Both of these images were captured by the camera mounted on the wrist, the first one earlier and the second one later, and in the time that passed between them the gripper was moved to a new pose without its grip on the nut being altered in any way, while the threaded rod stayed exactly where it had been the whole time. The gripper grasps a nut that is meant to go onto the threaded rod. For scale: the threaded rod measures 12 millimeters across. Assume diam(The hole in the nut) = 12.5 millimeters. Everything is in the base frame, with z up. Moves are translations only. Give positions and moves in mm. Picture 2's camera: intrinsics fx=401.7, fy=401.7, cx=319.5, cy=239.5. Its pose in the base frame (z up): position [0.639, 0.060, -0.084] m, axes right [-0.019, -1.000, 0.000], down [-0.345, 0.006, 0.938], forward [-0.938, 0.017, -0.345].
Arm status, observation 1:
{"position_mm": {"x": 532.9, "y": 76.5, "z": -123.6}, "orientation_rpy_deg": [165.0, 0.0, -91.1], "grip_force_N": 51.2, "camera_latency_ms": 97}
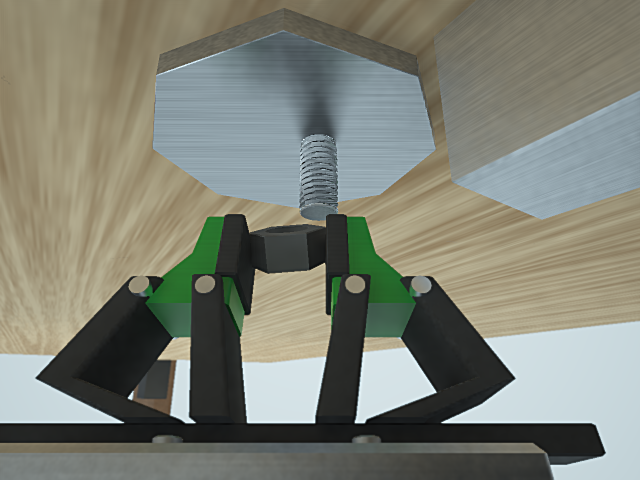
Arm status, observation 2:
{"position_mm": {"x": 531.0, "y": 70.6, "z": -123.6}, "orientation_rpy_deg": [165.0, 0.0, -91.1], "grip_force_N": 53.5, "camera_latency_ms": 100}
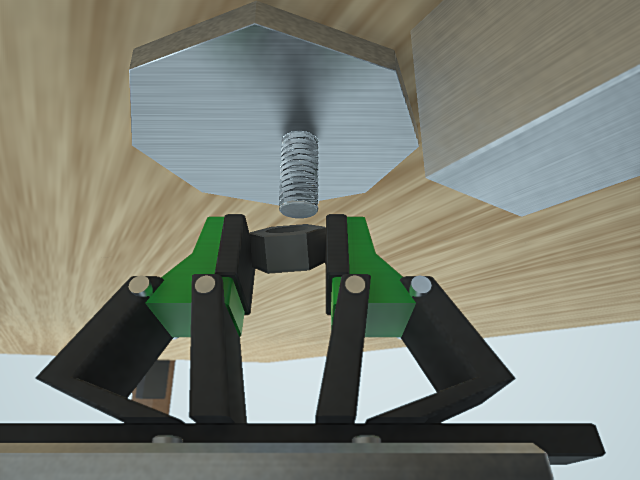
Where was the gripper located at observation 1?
{"x": 532.9, "y": 76.5, "z": -123.6}
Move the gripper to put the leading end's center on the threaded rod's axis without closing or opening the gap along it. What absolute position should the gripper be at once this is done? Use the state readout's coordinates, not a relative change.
{"x": 529.1, "y": 67.6, "z": -123.6}
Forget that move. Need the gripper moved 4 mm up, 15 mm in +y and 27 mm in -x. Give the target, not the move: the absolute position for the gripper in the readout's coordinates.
{"x": 504.0, "y": 85.6, "z": -119.6}
